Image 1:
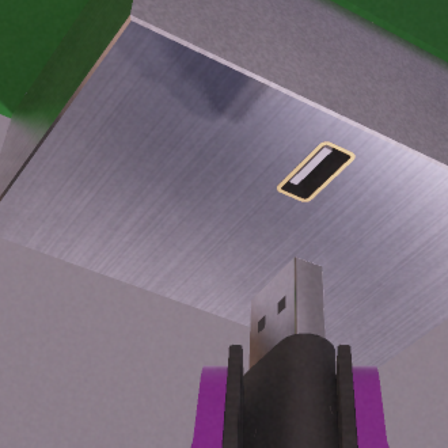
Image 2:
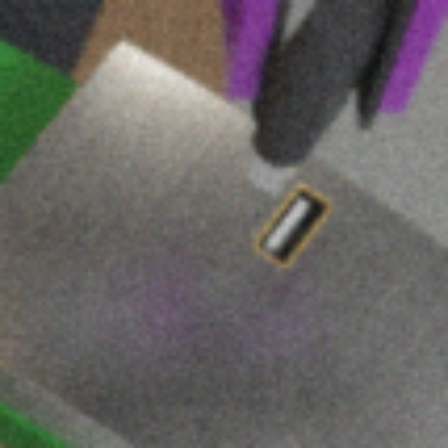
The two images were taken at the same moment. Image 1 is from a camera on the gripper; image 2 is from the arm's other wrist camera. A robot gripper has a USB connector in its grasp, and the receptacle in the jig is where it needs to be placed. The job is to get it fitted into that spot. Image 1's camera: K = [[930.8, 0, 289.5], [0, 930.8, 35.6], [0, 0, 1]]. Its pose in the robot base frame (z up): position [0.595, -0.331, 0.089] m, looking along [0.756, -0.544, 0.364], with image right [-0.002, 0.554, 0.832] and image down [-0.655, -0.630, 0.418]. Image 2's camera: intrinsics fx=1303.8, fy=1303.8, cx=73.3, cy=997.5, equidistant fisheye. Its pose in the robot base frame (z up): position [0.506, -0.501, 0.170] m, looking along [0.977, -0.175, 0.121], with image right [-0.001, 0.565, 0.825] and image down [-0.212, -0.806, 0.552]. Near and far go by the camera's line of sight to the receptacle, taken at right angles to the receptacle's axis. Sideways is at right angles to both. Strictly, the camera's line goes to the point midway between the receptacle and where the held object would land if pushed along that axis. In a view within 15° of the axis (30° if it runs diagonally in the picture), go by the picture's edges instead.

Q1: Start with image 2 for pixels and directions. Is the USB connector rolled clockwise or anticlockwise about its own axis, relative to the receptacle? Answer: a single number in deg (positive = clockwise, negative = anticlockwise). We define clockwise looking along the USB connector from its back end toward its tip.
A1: -3
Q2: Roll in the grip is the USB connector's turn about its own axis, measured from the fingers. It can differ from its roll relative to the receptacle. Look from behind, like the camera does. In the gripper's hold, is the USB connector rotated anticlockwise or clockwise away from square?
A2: It's rotated clockwise by 31 degrees.
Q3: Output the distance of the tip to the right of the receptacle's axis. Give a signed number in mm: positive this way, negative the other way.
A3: -4.8
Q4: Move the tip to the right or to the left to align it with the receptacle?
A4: right
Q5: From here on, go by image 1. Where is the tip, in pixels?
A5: (286, 282)
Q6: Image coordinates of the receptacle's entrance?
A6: (315, 172)
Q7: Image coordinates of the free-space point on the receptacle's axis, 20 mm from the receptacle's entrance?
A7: (318, 282)
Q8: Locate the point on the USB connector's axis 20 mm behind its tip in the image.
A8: (286, 424)
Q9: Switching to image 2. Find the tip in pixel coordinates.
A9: (284, 156)
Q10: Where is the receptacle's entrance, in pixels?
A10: (293, 225)
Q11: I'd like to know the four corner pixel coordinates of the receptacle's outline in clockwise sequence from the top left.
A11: (301, 186), (330, 205), (284, 265), (255, 246)
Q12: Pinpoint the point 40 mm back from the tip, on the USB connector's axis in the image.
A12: (343, 10)
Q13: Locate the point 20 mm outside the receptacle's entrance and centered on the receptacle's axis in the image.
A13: (317, 173)
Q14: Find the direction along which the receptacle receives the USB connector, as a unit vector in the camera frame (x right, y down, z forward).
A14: [0.00, -0.21, 0.98]
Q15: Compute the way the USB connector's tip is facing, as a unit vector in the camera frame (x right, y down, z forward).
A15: [0.00, -0.21, 0.98]
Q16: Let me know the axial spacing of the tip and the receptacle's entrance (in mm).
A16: 21.2 mm
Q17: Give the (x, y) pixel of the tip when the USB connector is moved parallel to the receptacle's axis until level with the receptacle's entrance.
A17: (262, 213)
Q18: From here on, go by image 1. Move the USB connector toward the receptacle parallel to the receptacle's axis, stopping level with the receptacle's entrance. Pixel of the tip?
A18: (286, 165)
